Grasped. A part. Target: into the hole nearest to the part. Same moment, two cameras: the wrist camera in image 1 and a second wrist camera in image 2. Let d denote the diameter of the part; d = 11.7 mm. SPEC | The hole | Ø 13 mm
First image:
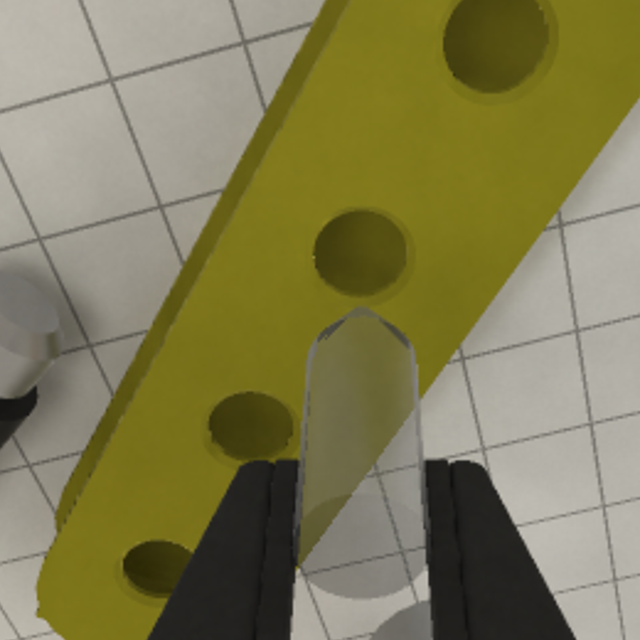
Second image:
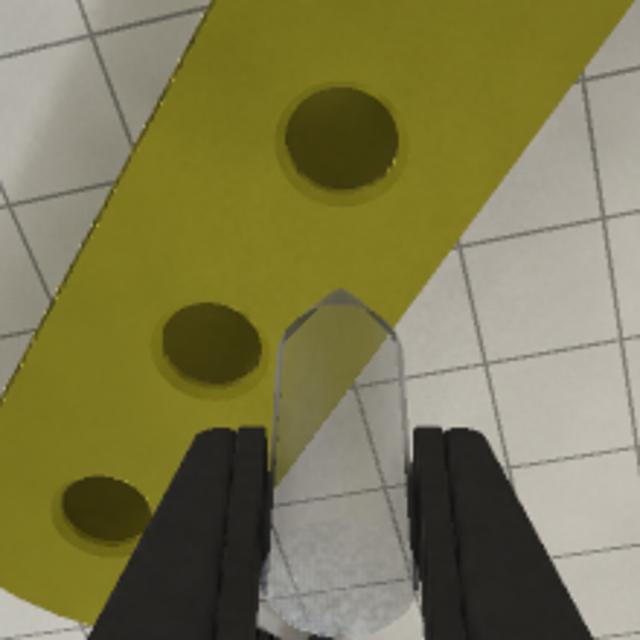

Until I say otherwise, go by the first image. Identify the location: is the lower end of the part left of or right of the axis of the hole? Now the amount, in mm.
1 mm left

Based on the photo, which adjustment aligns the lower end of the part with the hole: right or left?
right

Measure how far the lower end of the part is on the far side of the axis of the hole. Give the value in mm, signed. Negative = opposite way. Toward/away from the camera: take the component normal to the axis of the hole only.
-5

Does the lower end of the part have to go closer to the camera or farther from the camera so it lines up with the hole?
farther

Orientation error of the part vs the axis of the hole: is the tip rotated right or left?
right

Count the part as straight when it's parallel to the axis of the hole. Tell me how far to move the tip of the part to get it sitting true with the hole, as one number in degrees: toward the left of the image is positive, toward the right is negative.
3°
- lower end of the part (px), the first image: [361, 317]
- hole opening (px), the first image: [360, 258]
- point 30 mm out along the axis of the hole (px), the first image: [374, 373]
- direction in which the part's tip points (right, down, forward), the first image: [0.00, -0.59, 0.81]
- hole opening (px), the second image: [341, 146]
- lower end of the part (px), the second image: [340, 301]
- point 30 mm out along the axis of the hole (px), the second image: [324, 276]
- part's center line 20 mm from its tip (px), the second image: [340, 419]
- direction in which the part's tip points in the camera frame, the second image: [0.00, -0.59, 0.81]
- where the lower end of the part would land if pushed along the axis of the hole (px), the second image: [352, 187]
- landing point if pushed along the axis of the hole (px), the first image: [350, 224]

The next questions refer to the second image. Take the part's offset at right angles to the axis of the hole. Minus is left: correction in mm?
-2 mm

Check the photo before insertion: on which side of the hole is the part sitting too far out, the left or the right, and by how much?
The right, 2 mm
